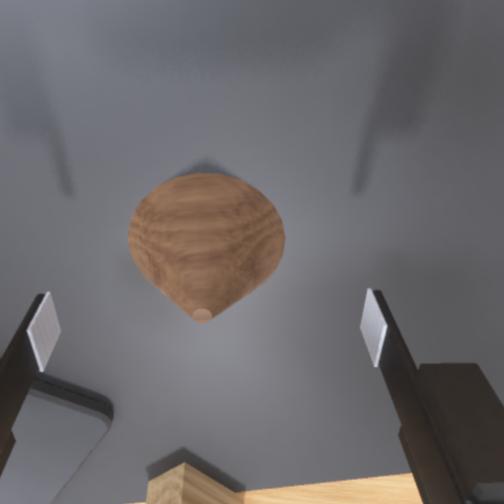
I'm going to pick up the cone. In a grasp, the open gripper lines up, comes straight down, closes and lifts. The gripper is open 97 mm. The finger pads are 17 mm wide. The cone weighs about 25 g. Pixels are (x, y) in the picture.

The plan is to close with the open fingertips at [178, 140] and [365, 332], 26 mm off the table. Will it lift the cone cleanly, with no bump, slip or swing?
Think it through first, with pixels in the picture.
Way in: clear.
Between the pads: nothing. They close 9 mm to the side of it.
Answer: No.
